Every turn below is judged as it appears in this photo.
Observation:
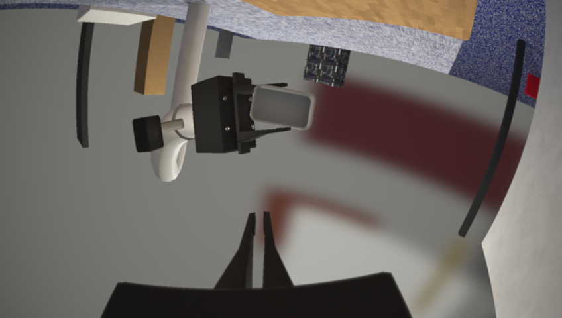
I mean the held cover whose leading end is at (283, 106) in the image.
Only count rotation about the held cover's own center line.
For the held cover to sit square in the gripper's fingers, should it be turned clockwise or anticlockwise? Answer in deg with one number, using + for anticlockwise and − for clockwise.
14
